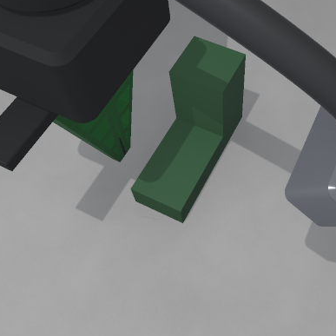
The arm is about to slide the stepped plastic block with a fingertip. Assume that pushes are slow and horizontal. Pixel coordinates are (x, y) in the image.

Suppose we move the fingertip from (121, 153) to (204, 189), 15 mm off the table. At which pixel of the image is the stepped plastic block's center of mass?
(199, 121)

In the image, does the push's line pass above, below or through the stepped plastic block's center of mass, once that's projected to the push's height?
Below it

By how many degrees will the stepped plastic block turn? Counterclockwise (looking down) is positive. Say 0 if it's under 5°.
43
